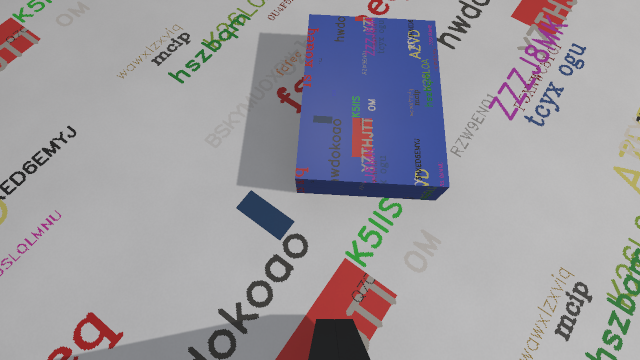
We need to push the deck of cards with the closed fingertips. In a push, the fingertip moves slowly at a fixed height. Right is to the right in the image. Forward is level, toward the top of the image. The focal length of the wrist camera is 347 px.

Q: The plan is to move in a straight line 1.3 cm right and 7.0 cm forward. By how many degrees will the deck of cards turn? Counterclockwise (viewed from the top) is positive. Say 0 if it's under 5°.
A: 0

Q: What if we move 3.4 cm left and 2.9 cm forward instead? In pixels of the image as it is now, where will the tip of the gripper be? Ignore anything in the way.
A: [244, 254]

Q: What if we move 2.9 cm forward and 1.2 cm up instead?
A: [334, 251]
